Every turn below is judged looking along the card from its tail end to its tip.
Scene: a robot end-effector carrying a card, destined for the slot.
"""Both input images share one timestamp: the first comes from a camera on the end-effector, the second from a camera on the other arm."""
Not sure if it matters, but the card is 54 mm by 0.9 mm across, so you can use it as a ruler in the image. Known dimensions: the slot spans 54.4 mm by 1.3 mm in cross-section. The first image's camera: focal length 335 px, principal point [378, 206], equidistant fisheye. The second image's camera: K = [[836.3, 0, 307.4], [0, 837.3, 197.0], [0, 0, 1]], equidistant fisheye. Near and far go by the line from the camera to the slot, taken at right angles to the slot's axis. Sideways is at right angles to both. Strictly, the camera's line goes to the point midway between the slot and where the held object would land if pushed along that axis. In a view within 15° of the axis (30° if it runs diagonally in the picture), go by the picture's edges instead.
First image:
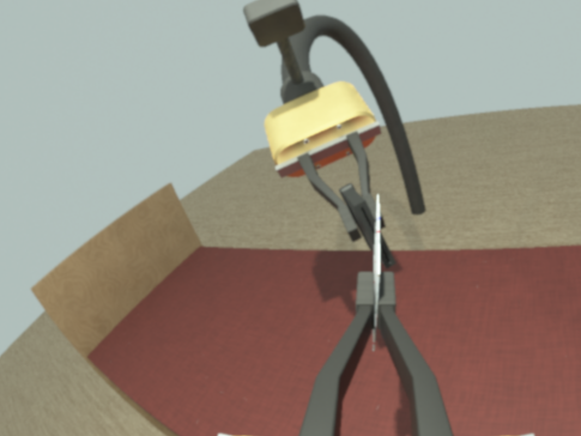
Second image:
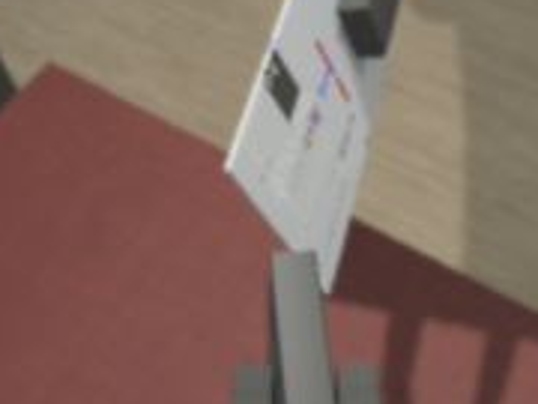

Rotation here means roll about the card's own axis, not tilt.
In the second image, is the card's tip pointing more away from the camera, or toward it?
toward
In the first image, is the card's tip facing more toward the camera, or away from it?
away
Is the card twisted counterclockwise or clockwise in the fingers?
clockwise
